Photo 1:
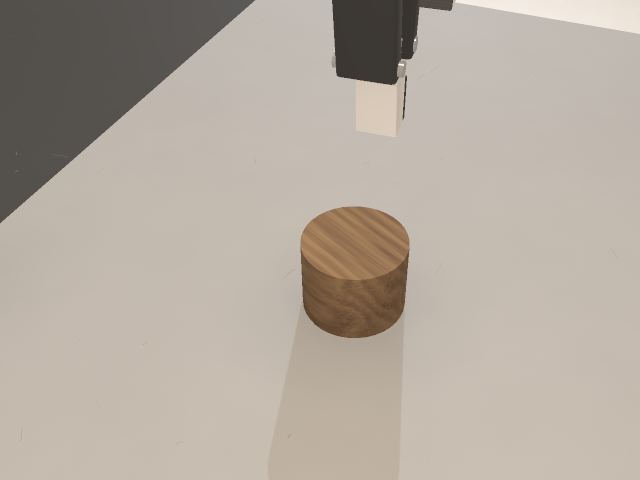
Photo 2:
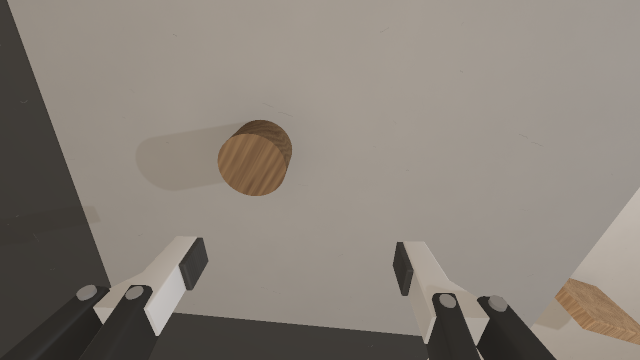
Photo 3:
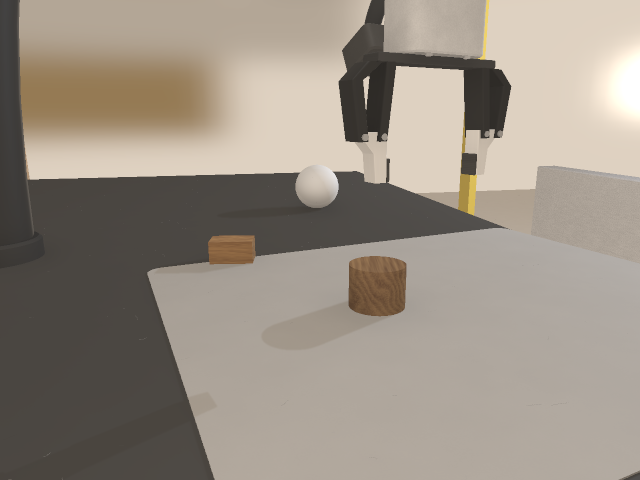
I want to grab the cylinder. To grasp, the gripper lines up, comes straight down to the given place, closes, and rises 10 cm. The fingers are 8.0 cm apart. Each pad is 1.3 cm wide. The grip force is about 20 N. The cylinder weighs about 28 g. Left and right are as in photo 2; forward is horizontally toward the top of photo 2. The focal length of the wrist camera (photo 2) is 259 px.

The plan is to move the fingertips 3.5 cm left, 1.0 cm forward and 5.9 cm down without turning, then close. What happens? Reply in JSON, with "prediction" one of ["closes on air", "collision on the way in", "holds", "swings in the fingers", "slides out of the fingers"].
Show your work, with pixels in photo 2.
Open fingertips: [186, 169] and [316, 171]
Their height above the table: 3.7 cm
Way in: clear.
Between the pads: nothing. They close 0.4 cm short of it.
Answer: {"prediction": "closes on air"}

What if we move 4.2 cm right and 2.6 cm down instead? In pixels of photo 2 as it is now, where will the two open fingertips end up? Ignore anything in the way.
[308, 215] and [465, 218]

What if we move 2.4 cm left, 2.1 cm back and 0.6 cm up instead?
[157, 293] and [336, 297]

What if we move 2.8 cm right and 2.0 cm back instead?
[275, 283] and [451, 287]

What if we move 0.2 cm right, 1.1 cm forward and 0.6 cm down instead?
[211, 219] and [399, 223]
